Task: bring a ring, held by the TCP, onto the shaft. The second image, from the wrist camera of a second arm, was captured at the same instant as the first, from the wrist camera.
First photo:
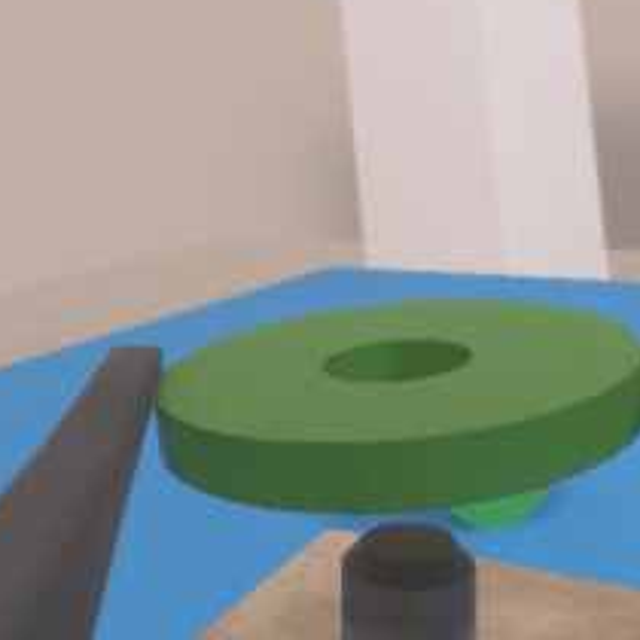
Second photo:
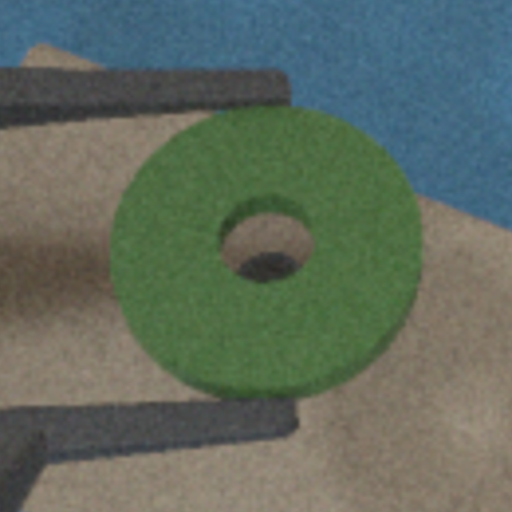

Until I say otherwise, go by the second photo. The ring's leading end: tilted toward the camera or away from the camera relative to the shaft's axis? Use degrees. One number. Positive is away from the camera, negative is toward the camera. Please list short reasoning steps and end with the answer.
If it were straight, the ring would be seen about 22° from end-on
It's seen about 27° from end-on
Its tail end leans 27 - 22 = 5° away from the camera, so its leading end points toward the camera
Answer: -5

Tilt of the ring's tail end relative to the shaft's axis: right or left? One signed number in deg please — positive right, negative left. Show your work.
Leading end at (268, 256)
10 mm back along its center line: (265, 226)
If it were straight, that would be at (264, 232)
The difference has a component of 1.9 px right
At about 6.37 px/mm, that's 1.9 / 6.37 = 0.3 mm
Its tail end leans asin(0.3 / 10) = 2° that way, so its leading end points left
Answer: 2
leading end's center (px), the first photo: (402, 421)
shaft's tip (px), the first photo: (408, 541)
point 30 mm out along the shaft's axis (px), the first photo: (408, 246)
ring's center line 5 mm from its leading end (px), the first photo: (397, 372)
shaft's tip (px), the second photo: (269, 286)
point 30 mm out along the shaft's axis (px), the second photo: (255, 216)
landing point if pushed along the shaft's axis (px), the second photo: (273, 282)
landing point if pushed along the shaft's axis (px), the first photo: (402, 538)
